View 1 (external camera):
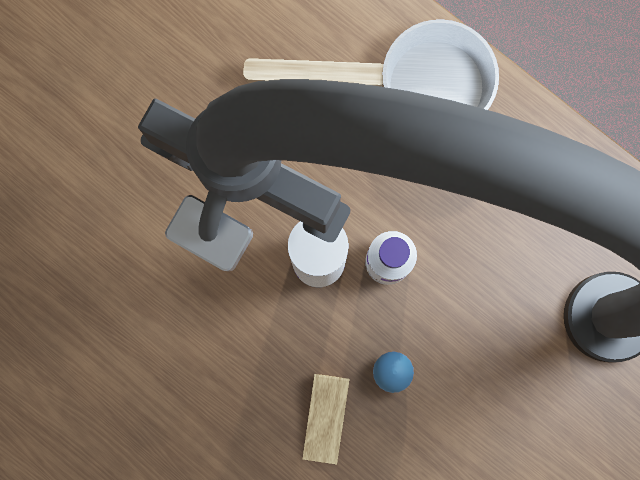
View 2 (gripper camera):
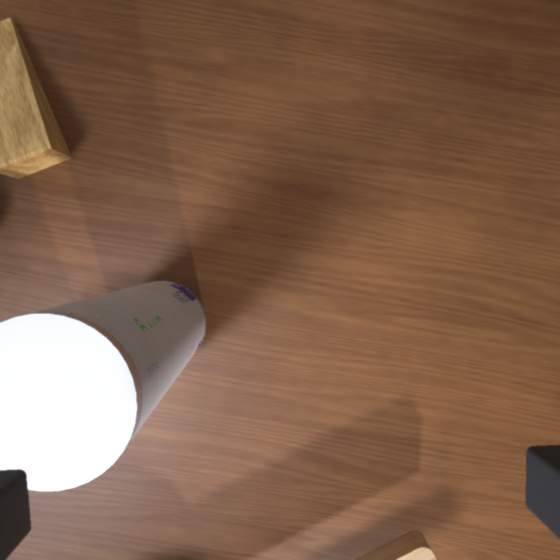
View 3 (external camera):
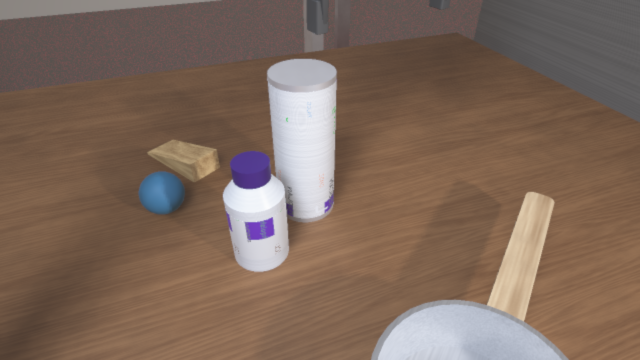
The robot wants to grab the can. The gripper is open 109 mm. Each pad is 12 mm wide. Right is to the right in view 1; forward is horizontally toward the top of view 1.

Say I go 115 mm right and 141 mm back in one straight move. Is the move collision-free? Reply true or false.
true
